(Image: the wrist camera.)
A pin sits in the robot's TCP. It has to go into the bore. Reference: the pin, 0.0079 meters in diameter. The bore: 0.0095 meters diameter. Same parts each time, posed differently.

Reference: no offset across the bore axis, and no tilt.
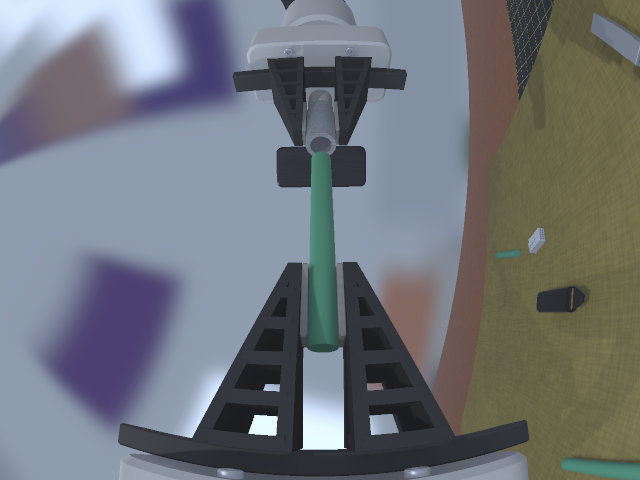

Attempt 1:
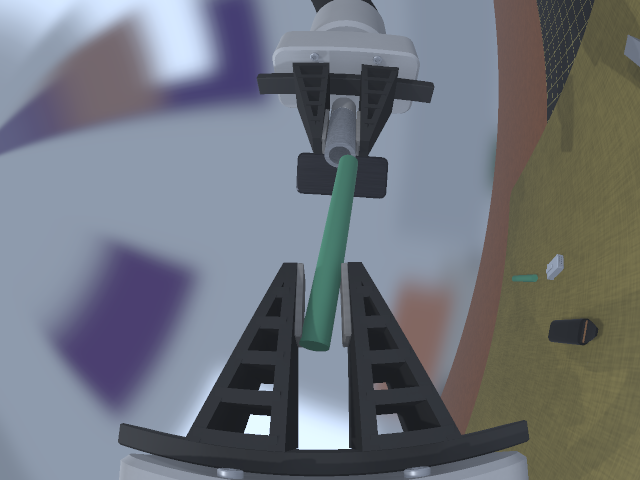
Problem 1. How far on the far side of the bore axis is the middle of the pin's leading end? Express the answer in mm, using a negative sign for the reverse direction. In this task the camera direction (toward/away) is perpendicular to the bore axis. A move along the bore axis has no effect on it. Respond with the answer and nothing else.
-0.1
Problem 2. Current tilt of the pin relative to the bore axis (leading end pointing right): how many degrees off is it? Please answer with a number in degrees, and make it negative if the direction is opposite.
4
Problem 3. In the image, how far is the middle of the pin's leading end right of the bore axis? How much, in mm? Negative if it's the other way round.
3.9
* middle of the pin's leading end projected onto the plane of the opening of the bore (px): (349, 155)
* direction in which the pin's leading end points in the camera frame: [0.18, -0.76, 0.63]

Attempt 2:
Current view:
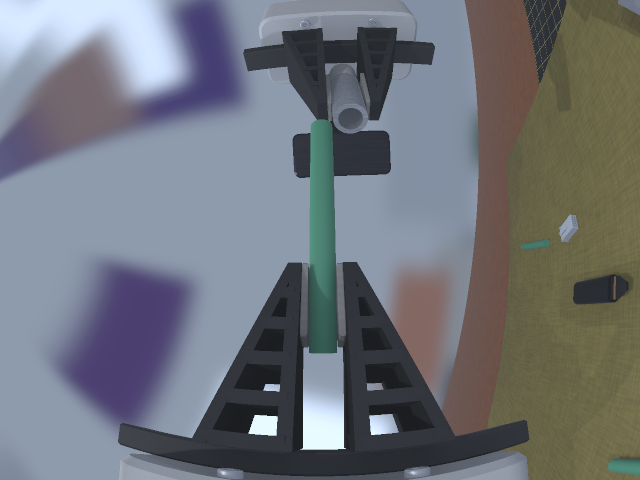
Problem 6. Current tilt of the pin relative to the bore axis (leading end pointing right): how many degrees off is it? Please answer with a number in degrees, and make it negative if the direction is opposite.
2
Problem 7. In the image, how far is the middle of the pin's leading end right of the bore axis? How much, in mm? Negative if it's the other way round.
-11.1
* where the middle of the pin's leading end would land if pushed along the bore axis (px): (321, 121)
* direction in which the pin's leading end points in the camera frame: [0.00, -0.94, 0.33]

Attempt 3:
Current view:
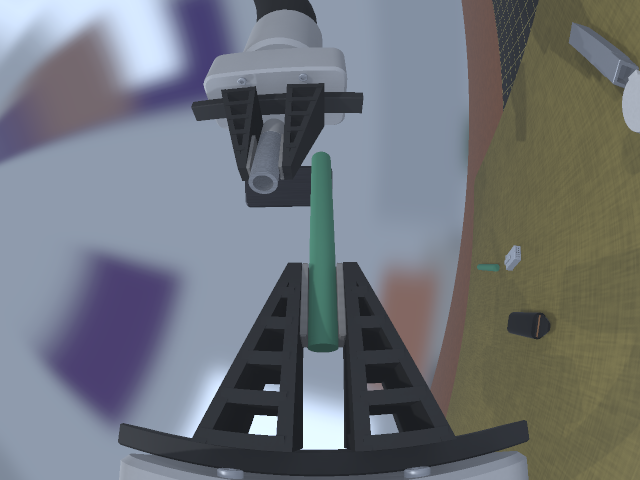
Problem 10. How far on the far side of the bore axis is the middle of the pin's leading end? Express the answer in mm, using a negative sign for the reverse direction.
-17.2
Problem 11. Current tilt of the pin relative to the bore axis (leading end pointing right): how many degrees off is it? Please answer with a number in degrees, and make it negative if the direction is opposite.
0
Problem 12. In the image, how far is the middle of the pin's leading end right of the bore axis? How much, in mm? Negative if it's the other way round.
23.9
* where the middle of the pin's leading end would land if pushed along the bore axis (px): (321, 158)
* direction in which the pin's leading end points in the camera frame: [0.00, -0.78, 0.62]

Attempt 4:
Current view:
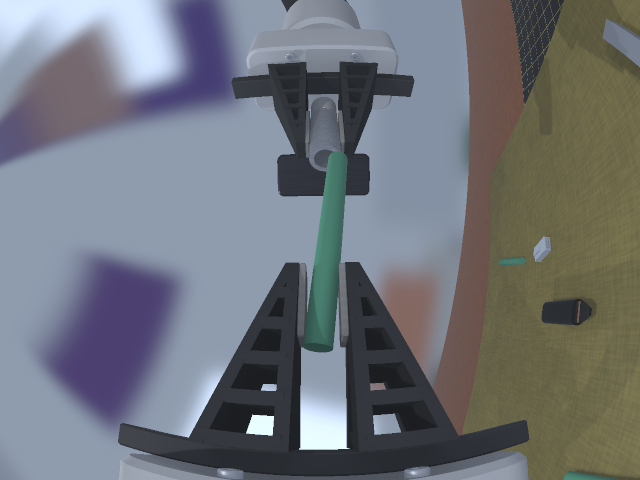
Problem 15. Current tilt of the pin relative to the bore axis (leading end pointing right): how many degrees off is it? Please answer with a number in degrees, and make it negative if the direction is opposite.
6
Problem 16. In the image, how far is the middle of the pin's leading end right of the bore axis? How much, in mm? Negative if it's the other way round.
5.2
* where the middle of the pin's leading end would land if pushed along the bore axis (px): (337, 158)
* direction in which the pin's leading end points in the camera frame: [0.11, -0.78, 0.62]

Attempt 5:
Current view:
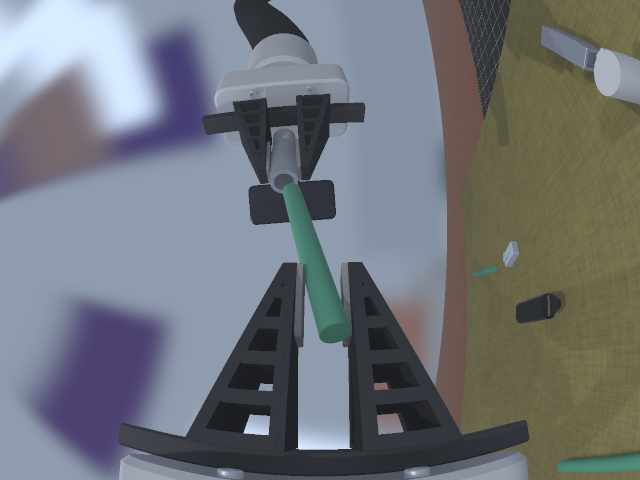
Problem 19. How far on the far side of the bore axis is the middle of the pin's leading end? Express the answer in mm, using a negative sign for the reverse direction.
-1.3
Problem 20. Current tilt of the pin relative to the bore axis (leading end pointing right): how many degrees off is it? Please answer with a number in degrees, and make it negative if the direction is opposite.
-6
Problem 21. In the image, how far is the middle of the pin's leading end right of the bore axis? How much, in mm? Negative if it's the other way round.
3.4
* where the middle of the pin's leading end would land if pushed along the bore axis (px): (291, 179)
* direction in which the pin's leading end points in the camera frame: [-0.20, -0.56, 0.80]

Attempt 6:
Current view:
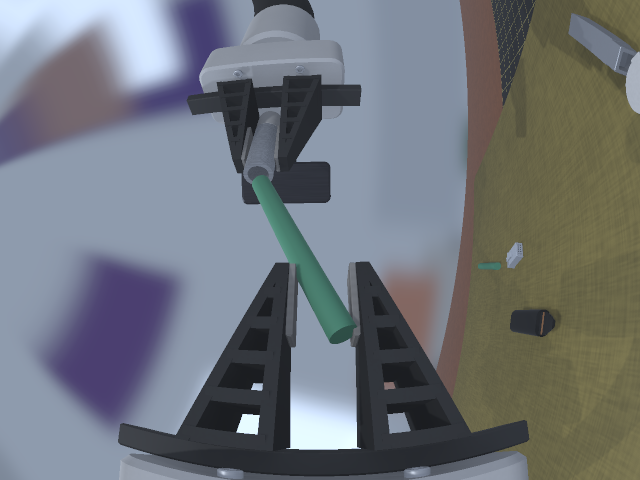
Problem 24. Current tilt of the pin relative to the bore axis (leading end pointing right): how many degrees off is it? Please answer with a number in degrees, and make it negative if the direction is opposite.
-19
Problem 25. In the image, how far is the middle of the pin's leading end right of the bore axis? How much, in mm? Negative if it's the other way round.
2.0
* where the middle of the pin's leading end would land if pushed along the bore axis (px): (262, 175)
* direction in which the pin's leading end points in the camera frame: [-0.39, -0.61, 0.69]

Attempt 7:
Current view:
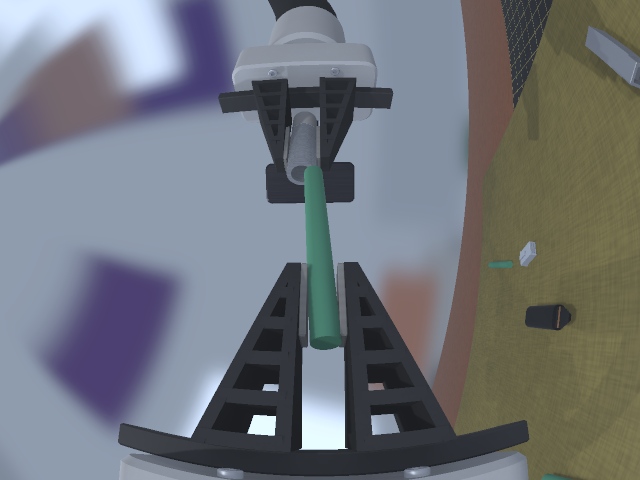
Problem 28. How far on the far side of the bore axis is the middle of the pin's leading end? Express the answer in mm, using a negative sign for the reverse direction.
-3.2
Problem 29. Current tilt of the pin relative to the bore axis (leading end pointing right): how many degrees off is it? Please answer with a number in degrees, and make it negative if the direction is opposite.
-2
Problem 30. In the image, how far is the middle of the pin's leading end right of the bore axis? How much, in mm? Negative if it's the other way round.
5.1
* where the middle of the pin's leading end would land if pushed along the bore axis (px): (313, 168)
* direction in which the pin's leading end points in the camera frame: [-0.05, -0.69, 0.72]
